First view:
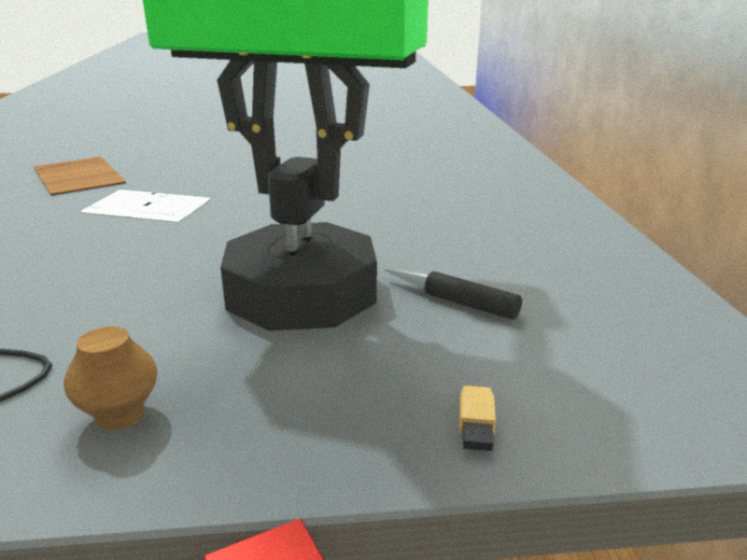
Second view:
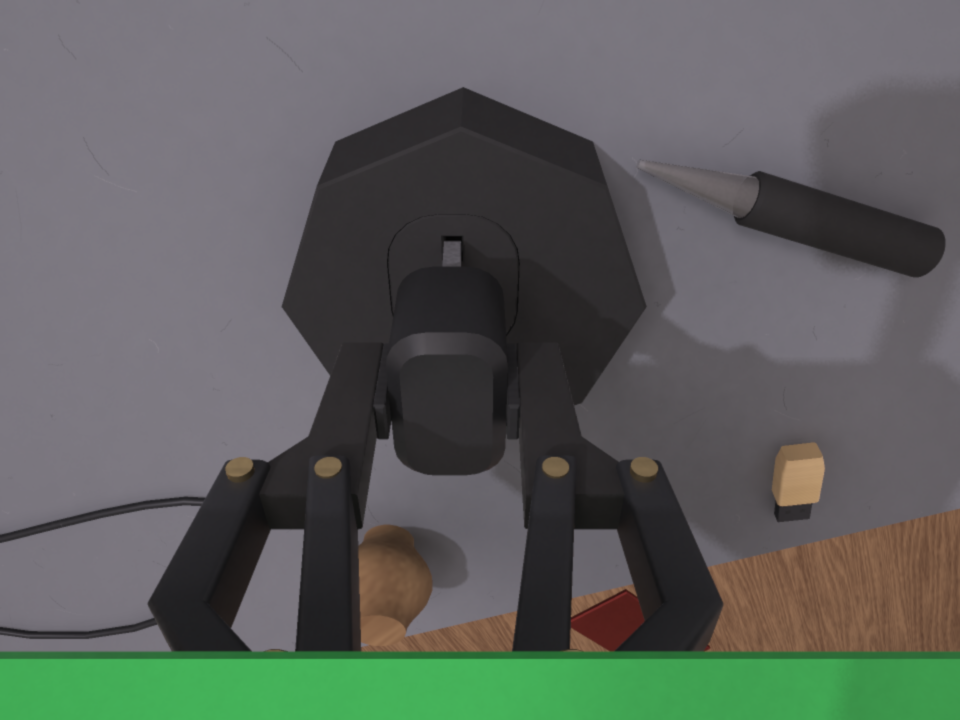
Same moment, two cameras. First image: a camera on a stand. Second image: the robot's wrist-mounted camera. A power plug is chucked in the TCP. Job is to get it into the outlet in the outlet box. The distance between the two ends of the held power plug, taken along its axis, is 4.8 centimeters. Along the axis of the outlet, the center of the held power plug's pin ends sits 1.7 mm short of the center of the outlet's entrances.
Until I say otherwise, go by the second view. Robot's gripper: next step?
It's lined up and straight, so slide it straight in.
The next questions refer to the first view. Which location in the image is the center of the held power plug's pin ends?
(299, 242)
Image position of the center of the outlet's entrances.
(299, 245)
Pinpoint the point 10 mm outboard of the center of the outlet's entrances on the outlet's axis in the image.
(298, 230)
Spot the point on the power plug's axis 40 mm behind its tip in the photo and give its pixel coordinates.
(296, 178)
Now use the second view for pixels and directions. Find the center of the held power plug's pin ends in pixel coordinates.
(453, 290)
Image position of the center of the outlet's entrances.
(453, 287)
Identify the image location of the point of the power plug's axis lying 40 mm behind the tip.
(449, 393)
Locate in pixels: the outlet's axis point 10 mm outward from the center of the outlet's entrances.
(452, 309)
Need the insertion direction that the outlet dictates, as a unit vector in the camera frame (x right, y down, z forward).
[0.00, -0.62, 0.78]
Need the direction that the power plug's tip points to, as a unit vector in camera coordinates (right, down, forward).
[0.00, -0.62, 0.79]
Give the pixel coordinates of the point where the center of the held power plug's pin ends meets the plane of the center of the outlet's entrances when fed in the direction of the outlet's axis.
(454, 286)
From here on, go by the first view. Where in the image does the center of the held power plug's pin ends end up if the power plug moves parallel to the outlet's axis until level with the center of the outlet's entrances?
(299, 245)
